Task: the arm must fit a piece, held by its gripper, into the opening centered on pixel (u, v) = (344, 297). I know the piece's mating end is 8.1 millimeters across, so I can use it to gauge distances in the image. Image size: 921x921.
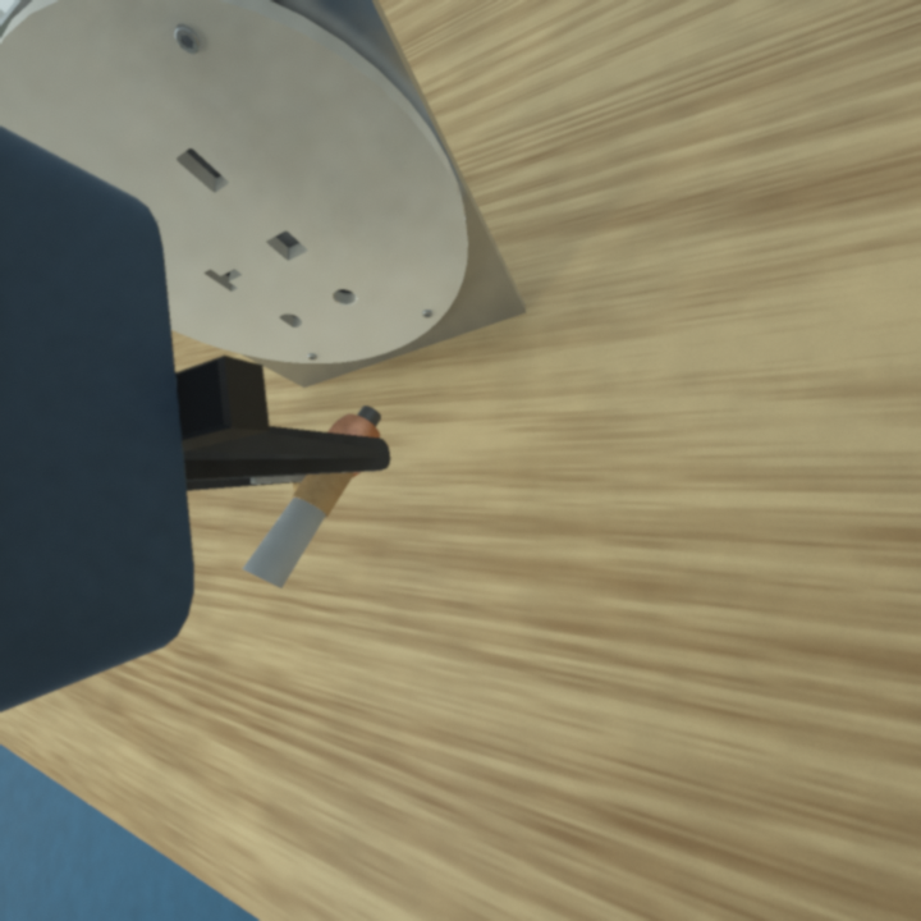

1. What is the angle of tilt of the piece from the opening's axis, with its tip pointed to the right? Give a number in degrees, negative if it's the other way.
30
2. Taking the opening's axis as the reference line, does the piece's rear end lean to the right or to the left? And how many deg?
30° left
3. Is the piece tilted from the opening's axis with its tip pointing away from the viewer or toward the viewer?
Away
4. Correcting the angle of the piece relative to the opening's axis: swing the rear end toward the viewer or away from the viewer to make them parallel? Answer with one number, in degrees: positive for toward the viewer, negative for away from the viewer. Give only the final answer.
-3
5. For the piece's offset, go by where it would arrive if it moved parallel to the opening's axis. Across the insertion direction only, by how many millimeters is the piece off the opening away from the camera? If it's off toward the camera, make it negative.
-9 mm
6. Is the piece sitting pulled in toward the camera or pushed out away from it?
Pulled in toward the camera, 9 mm.
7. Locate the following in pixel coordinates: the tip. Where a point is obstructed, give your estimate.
(372, 412)
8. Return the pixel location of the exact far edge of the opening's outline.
(345, 304)
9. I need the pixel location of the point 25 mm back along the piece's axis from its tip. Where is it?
(335, 468)
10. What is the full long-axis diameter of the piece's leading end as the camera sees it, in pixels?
22
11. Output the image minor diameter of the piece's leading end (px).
9
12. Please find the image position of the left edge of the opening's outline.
(333, 296)
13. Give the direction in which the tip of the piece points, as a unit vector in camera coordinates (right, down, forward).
[0.41, -0.81, 0.42]
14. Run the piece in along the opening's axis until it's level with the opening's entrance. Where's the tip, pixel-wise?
(371, 285)
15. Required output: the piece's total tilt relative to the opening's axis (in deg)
30
